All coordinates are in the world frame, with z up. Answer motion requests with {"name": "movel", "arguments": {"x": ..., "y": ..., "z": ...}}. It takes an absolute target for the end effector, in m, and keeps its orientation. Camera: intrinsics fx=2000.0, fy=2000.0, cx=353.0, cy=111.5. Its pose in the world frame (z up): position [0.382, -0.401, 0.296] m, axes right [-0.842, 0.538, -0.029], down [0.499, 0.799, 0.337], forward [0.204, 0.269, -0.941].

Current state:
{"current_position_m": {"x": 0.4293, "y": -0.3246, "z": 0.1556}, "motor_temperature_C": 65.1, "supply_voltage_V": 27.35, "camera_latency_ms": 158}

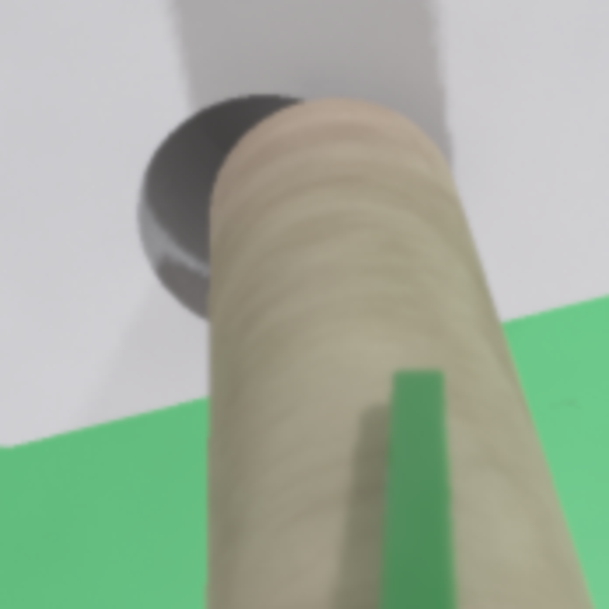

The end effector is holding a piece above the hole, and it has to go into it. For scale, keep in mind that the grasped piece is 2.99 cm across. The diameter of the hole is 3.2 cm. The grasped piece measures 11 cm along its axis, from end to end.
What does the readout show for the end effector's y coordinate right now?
-0.3246

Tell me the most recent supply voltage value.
27.35 V
